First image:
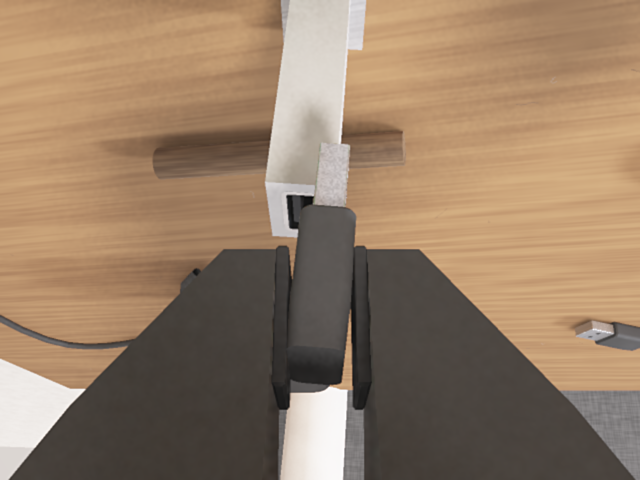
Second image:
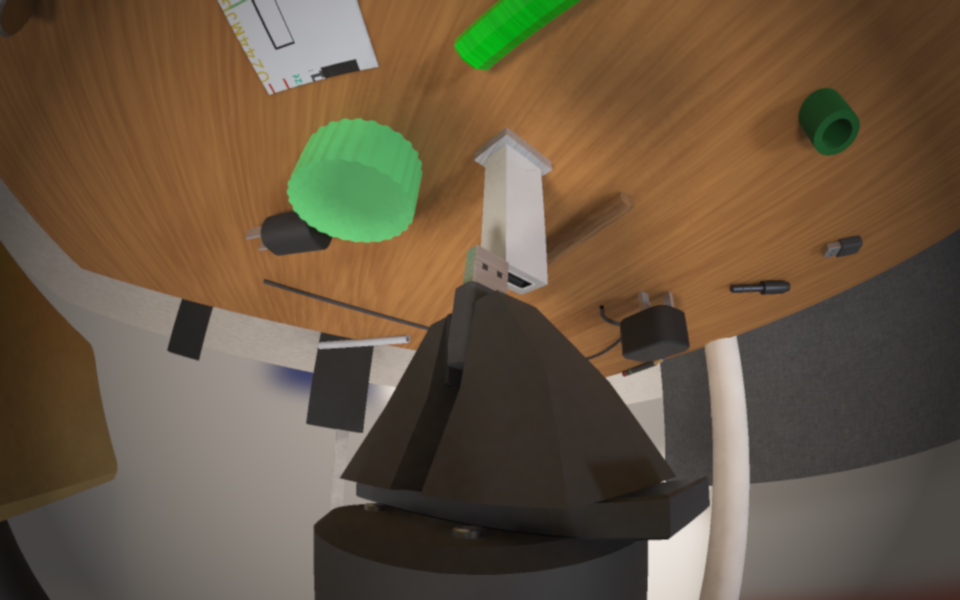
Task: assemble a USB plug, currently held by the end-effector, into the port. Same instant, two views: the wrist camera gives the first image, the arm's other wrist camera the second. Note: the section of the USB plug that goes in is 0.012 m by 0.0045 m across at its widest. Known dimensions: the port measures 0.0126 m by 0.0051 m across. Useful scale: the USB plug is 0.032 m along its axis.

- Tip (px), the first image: (334, 166)
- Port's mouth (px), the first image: (301, 213)
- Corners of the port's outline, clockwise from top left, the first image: (285, 193), (315, 195), (316, 230), (289, 228)
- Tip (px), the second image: (488, 256)
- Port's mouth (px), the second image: (514, 280)
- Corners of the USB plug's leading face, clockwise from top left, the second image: (466, 249), (477, 243), (509, 262), (498, 267)
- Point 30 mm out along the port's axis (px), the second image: (513, 373)
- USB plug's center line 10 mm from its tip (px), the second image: (485, 287)
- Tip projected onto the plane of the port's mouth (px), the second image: (488, 254)
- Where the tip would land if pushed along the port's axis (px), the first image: (334, 164)

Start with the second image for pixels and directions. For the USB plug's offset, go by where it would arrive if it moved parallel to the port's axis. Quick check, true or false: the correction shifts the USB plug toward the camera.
False

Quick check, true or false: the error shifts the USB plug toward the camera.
True

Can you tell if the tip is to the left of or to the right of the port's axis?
Left

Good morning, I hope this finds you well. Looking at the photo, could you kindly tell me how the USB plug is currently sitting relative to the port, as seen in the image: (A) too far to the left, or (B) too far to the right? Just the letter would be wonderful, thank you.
A

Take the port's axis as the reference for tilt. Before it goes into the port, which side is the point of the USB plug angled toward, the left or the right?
It's angled toward the right.

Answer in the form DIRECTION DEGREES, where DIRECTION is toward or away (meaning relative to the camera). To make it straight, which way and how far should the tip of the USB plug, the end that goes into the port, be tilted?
toward 2

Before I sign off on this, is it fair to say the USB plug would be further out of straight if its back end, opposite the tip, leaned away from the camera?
No

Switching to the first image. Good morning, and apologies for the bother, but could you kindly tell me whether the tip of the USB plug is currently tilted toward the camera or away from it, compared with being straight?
Away

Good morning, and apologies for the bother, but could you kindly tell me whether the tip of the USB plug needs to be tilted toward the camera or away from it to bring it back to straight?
Toward
